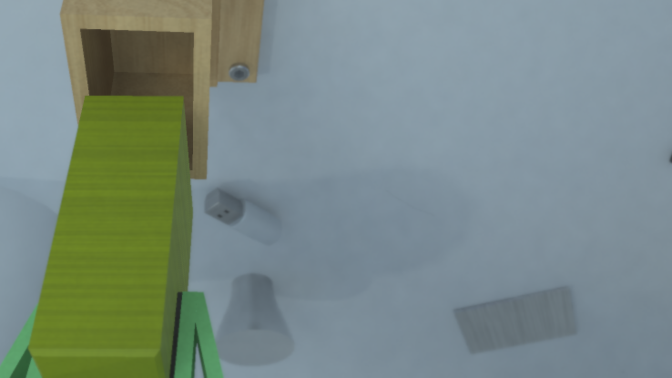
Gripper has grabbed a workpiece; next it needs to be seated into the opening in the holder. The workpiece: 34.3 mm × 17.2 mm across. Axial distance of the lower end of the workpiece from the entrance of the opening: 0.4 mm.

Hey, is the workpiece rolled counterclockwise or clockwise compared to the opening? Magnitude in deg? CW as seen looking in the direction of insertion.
3° counterclockwise

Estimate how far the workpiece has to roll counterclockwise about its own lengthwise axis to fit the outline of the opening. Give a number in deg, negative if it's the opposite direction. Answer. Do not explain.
-3
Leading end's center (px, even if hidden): (144, 156)
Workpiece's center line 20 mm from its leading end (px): (132, 244)
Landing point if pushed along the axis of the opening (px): (144, 154)
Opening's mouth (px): (142, 106)

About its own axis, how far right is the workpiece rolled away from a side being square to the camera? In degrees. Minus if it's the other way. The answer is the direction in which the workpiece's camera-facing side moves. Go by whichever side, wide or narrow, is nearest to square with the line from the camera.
-11

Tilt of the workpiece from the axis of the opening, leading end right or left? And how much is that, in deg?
1° right
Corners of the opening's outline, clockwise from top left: (79, 28), (193, 32), (192, 170), (99, 168)
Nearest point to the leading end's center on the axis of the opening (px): (141, 108)
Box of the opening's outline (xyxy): [79, 28, 193, 170]

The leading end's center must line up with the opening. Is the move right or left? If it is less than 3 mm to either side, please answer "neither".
neither
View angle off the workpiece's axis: 50°
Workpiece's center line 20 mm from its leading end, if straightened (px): (135, 244)

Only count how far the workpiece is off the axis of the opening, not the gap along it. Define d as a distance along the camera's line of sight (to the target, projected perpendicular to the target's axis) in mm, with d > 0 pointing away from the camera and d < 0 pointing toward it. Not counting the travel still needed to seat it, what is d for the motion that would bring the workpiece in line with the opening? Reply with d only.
-13.2
